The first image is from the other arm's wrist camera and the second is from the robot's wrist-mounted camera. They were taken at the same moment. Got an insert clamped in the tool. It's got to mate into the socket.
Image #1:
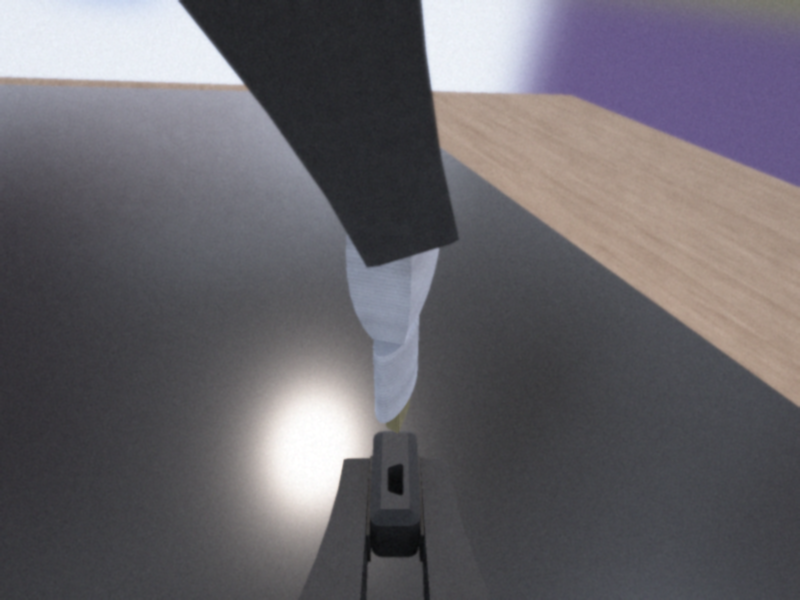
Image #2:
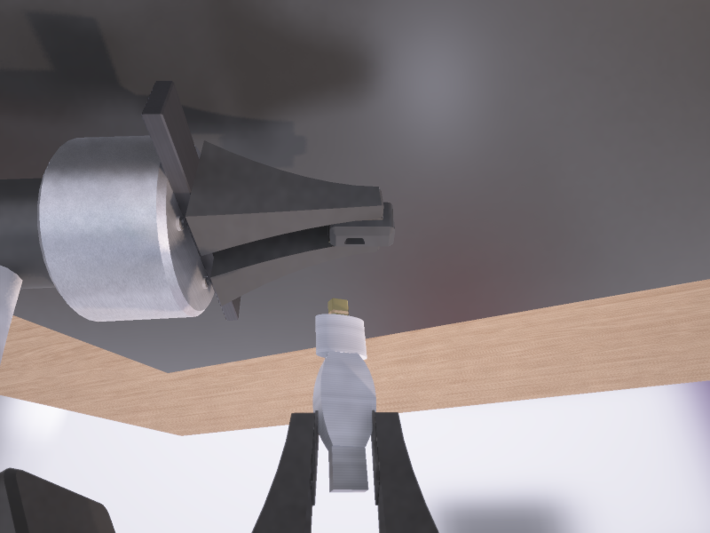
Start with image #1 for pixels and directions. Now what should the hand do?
Swing the insert's rear end 3° nearer to the camera, pivoting on its tip. Roll it 18° anticlockwise, as seen from its rear end. Move the insert 5.9 mm further from the camera. Then guide it straight in.
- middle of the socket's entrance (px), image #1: (395, 479)
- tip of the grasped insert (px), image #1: (397, 418)
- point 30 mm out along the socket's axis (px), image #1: (395, 386)
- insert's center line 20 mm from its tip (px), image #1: (397, 330)
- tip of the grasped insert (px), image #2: (338, 301)
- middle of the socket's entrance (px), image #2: (354, 241)
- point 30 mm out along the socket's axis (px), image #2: (356, 305)
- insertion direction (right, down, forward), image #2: [-0.01, -0.79, 0.62]
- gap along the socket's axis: 27.8 mm
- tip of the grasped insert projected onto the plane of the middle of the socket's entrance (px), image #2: (339, 241)
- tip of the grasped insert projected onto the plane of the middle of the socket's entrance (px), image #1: (396, 503)
